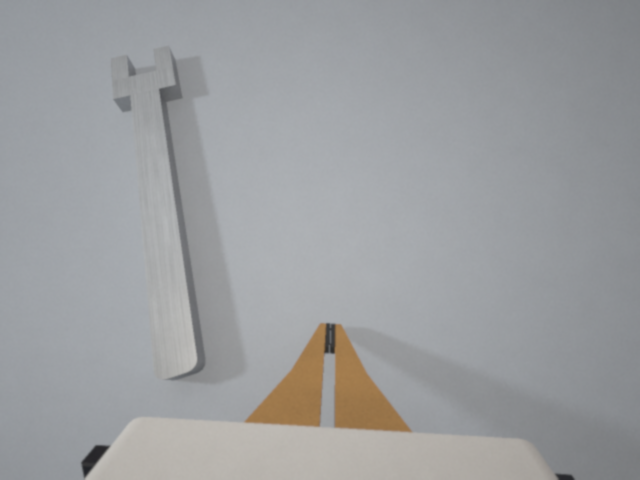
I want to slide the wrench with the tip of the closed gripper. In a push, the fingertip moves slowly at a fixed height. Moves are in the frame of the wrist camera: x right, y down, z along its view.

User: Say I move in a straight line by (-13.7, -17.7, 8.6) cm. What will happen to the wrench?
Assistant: It slides, and turns counterclockwise by about 10° (seen from above).

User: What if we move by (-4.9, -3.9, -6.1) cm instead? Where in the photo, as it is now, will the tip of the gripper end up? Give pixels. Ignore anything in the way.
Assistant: (172, 252)

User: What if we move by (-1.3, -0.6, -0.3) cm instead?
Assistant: (303, 315)
